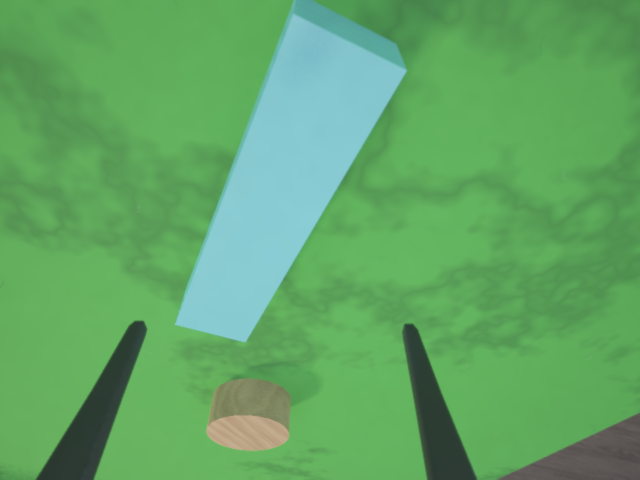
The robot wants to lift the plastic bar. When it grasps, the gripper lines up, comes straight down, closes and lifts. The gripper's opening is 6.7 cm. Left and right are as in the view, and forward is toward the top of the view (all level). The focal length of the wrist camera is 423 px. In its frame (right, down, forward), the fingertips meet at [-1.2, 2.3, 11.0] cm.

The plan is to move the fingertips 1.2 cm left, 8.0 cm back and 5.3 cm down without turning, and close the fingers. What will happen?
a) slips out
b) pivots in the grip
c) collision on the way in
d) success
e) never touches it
e
